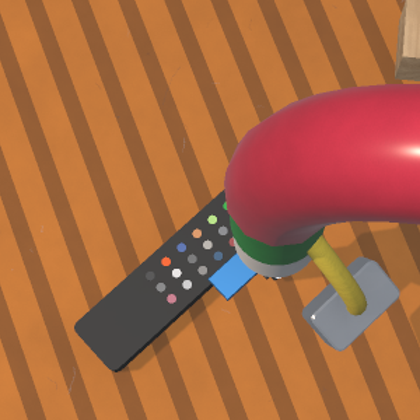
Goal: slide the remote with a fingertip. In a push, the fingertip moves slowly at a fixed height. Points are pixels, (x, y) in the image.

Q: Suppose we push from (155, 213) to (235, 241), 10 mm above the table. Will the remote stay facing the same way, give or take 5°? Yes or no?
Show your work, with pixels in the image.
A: In the image, it goes mostly right.
The center of mass is at (181, 271).
The push's line passes above the center of mass.
Pushing right, above the center of mass, turns it clockwise.
Answer: No
